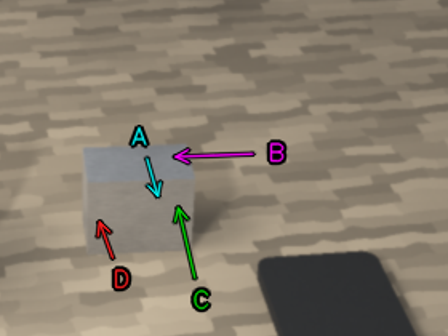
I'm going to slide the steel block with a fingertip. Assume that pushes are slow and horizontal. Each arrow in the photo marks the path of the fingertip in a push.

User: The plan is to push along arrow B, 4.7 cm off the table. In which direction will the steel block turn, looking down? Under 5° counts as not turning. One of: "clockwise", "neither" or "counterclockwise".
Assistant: counterclockwise
